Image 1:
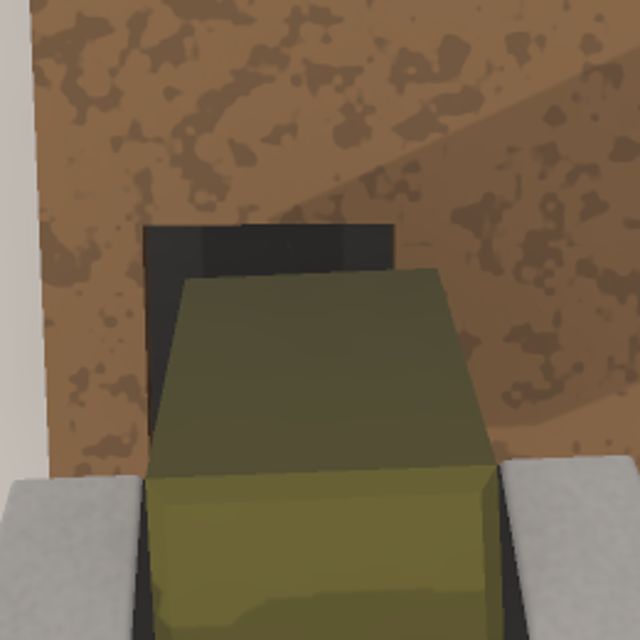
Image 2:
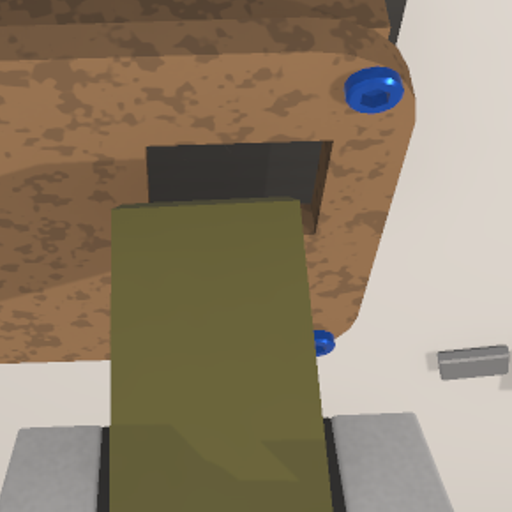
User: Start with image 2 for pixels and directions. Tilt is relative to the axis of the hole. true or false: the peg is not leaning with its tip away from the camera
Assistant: true

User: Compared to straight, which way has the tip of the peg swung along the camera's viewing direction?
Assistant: Toward the camera

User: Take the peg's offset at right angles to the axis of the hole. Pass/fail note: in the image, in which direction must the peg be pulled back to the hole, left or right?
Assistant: Right

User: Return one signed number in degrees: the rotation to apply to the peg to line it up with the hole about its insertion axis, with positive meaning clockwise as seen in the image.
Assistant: 2

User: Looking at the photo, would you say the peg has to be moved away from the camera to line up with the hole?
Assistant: Yes

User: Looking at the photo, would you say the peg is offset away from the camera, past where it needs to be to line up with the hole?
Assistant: No

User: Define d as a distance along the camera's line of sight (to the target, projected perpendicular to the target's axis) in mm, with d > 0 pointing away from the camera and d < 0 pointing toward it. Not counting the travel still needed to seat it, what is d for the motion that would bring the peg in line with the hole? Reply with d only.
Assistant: 1
